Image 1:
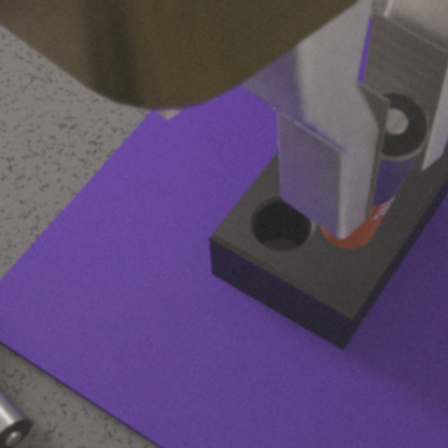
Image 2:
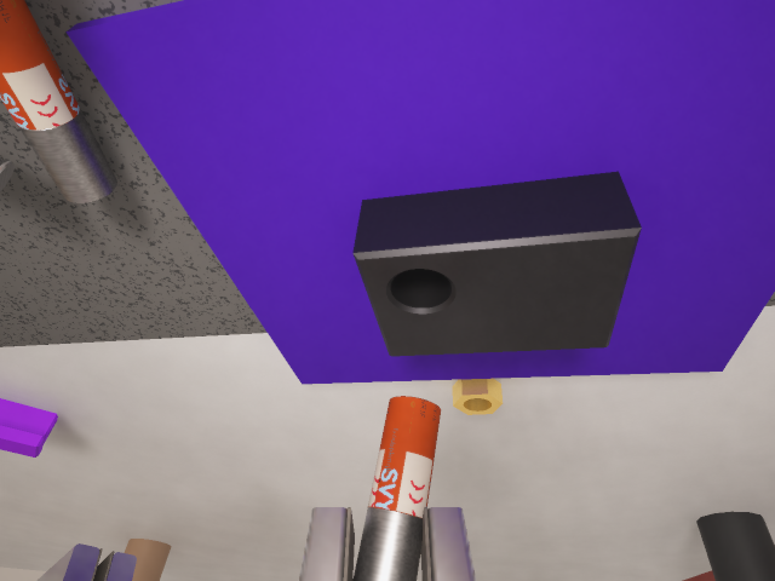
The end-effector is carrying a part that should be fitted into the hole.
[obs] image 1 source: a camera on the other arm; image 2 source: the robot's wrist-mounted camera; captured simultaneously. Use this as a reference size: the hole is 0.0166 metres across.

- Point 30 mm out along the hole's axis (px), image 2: (416, 393)
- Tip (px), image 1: (347, 222)
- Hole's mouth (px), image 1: (283, 223)

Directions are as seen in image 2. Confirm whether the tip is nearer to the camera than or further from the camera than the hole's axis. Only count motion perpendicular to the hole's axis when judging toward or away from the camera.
Further

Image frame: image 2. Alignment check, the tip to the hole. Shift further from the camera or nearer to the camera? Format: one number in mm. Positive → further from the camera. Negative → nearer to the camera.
-20.8
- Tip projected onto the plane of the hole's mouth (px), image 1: (337, 266)
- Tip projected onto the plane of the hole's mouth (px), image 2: (418, 336)
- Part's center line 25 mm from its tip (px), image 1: (367, 180)
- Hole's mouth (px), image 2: (420, 292)

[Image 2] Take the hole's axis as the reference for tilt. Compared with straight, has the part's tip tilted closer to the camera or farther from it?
Closer to the camera.

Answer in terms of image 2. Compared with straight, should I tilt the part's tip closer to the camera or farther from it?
Farther from the camera.
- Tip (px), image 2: (415, 404)
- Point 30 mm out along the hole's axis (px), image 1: (288, 156)
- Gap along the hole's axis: 22.4 mm
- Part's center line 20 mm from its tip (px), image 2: (401, 481)
